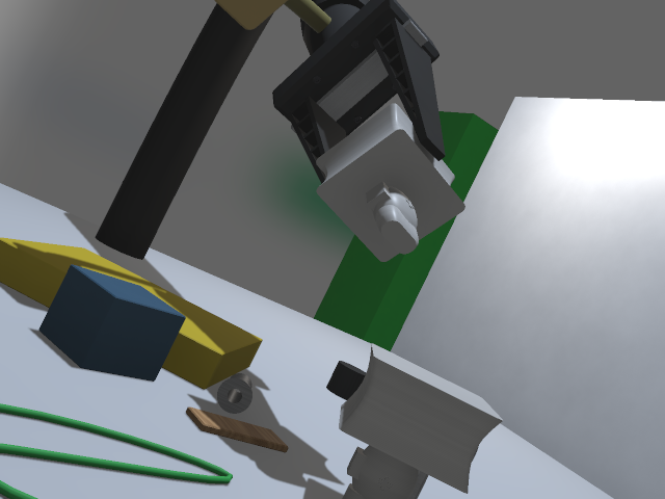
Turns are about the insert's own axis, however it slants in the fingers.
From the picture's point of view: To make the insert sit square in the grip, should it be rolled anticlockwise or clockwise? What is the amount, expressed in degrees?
anticlockwise, 4°
